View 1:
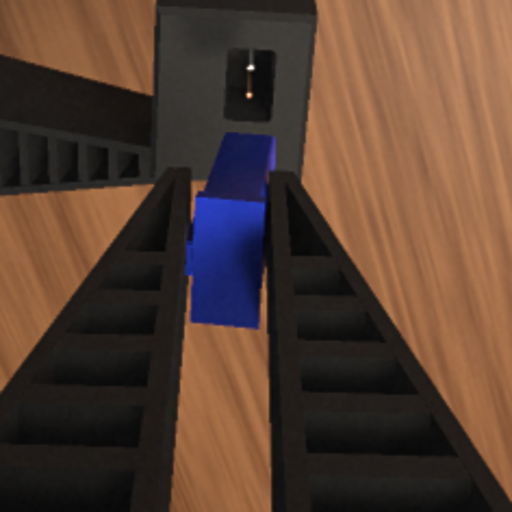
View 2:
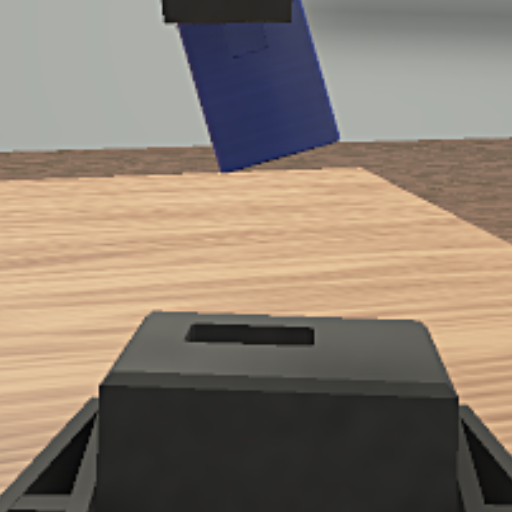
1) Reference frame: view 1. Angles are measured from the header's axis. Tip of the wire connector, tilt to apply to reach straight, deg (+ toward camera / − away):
18°
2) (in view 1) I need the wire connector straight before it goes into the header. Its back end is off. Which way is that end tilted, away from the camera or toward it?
Toward the camera.
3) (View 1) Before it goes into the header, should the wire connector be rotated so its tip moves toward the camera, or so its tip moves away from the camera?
It should be rotated so its tip moves toward the camera.
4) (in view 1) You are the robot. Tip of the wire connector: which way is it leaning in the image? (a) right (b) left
a
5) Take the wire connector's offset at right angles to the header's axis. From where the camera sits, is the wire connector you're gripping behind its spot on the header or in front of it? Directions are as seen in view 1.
Behind
